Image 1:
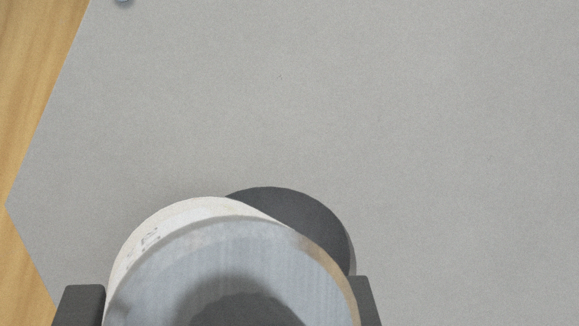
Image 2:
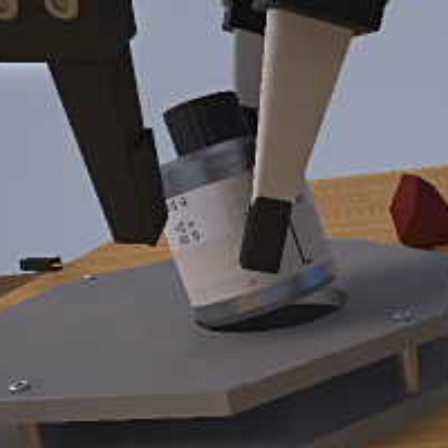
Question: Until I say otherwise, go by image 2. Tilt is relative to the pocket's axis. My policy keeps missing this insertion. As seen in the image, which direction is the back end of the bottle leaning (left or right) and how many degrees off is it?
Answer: Left, 11.2 degrees

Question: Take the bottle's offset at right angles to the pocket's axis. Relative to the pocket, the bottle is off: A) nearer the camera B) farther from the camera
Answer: A

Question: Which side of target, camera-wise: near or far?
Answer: Near.

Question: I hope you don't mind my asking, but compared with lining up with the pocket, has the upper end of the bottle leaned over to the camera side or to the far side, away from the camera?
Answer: Far side
